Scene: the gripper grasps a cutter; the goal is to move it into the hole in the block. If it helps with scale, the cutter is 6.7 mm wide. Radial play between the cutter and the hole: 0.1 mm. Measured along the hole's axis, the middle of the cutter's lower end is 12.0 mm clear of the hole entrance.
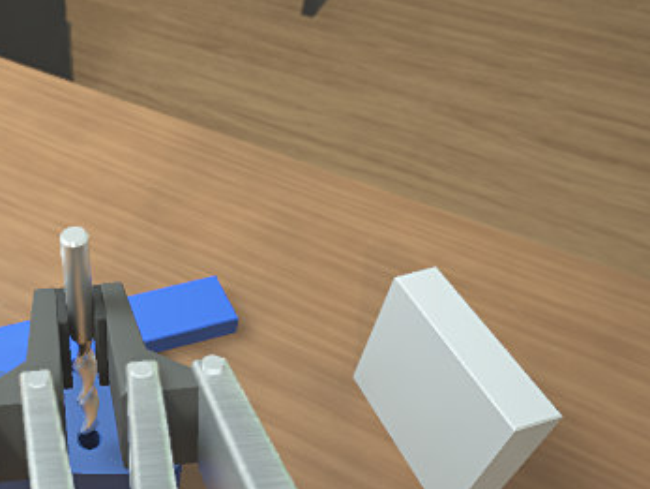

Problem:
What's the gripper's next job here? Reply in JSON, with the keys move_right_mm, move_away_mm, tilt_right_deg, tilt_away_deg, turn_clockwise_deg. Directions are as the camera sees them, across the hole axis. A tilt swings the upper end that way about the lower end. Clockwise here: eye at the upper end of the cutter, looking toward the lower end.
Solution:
{"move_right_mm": -0.2, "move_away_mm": 2.7, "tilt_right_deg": 1, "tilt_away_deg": -3, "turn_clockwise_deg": 0}
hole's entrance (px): x=89, y=437
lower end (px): x=89, y=427
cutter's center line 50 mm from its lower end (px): x=81, y=321
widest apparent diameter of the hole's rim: 22 px
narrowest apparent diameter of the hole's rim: 20 px
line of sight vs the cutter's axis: 31°
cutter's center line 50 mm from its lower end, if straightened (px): x=83, y=329
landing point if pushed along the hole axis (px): x=90, y=446
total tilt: 3°
